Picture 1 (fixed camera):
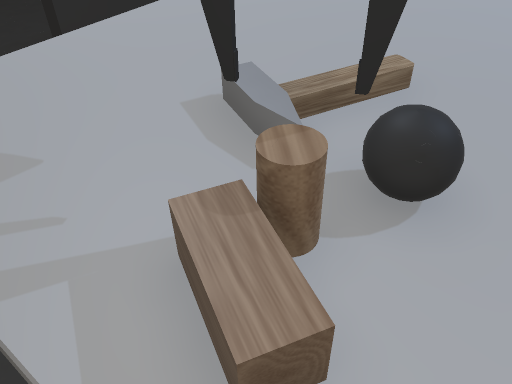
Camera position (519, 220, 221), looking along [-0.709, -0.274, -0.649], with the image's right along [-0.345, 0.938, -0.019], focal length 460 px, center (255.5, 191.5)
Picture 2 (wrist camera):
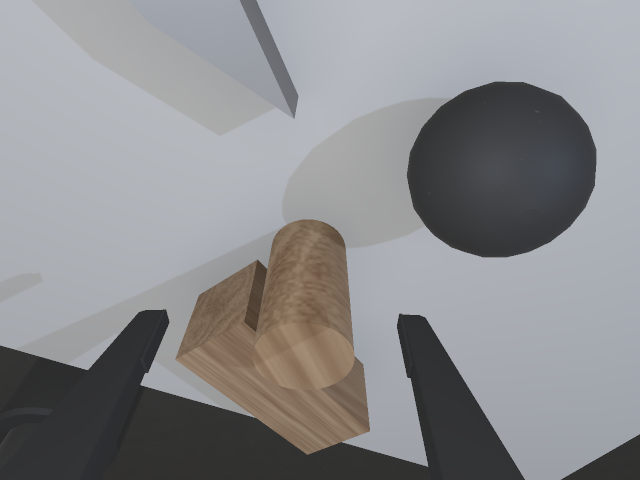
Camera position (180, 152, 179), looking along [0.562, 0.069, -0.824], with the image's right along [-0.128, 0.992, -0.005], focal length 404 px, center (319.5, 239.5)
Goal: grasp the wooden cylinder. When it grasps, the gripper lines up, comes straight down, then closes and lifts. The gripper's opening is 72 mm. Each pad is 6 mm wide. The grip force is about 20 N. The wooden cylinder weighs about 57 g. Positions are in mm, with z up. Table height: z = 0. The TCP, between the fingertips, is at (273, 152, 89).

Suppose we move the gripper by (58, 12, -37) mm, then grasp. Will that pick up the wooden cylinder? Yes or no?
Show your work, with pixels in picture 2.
Open fingertips: (228, 348) and (380, 351)
Their height above the table: 51 mm
Way in: clear.
The fingers overlap it by 22 mm from their tips.
They meet a corner or a slope.
That's too steep for friction to hold.
Answer: No
